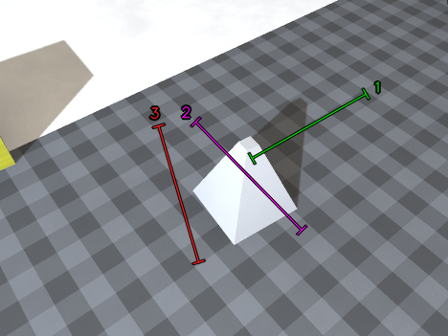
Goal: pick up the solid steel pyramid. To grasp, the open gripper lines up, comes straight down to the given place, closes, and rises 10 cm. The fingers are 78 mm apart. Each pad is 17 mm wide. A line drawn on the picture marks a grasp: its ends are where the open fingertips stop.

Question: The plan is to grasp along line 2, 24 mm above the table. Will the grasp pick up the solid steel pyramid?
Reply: Yes.
